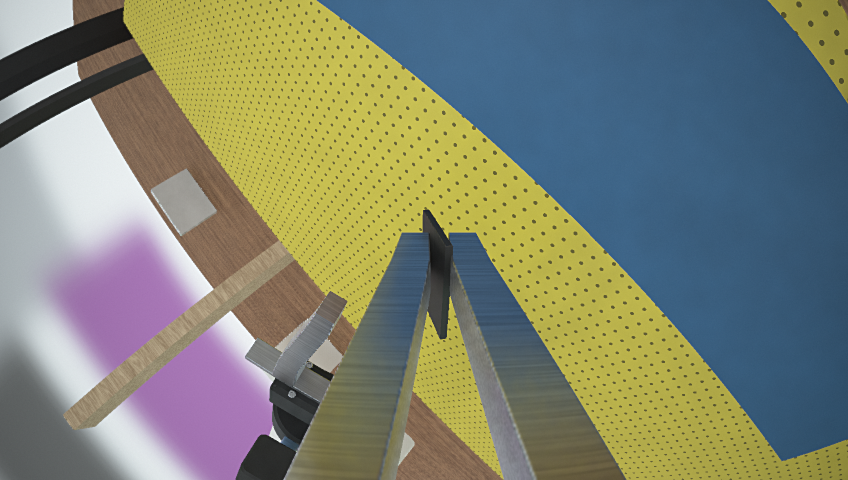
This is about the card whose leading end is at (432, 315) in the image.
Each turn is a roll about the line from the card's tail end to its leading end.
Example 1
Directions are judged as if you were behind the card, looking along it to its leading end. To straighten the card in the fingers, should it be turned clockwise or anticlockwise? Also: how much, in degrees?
clockwise, 14 degrees
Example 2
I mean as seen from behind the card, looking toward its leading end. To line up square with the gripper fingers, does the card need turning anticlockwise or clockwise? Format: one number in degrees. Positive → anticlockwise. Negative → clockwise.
-14
